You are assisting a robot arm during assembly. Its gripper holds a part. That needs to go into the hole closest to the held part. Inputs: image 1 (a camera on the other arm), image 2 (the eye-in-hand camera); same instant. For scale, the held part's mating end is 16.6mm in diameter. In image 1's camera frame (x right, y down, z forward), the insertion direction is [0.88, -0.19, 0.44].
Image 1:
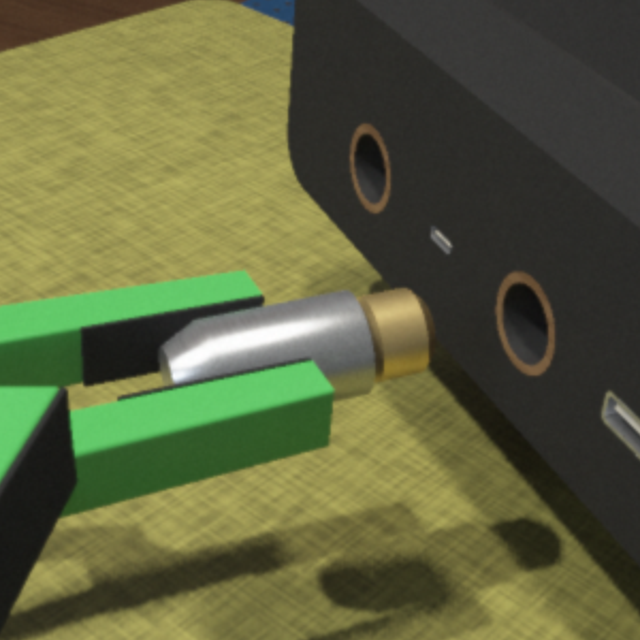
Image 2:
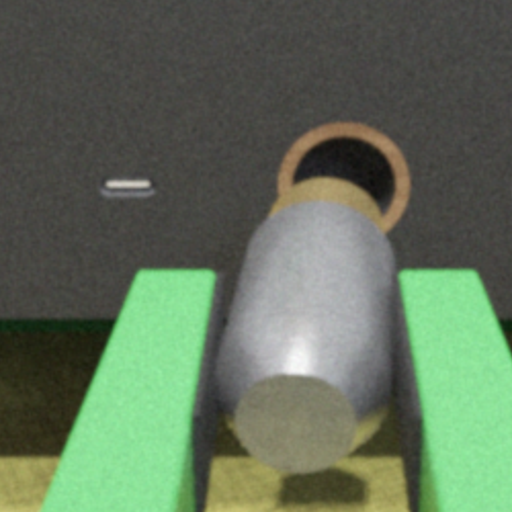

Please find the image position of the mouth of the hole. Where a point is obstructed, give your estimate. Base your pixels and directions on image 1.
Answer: [524, 323]
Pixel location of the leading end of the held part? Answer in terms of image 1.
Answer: [423, 327]
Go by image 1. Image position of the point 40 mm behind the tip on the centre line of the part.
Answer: [221, 371]
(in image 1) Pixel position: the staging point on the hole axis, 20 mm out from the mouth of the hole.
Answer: [437, 342]
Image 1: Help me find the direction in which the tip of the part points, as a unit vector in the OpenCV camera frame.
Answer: [0.92, -0.21, 0.33]
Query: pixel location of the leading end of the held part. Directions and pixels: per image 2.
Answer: [327, 224]
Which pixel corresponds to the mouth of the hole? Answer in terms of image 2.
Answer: [343, 185]
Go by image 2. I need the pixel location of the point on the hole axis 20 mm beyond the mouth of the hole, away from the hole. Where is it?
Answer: [347, 231]
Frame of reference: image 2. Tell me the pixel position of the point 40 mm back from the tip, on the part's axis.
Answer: [303, 375]
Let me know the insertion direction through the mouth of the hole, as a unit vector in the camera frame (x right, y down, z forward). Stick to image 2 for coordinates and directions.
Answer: [0.00, -0.38, 0.93]
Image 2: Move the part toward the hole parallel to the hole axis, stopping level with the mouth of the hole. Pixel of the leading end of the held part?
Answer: [325, 175]
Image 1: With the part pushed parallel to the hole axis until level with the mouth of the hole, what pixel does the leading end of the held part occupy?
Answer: [518, 308]
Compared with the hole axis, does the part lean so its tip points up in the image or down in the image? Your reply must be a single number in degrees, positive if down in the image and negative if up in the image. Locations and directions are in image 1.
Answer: -0.6
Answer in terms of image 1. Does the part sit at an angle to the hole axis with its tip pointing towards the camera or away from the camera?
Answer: Towards
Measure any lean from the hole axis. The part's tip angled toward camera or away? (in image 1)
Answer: toward
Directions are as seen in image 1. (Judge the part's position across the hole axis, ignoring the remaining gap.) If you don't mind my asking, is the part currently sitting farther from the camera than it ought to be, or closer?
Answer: farther
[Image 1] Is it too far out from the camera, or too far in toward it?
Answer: Too far out from the camera, 1.3 mm.
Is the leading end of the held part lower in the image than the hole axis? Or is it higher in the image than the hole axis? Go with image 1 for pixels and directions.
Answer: Higher
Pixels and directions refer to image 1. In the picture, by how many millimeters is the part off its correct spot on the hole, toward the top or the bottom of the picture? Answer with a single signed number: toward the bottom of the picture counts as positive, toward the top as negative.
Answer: -3.2 mm
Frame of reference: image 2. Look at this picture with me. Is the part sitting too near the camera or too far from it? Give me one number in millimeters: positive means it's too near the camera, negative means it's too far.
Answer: +1.9 mm
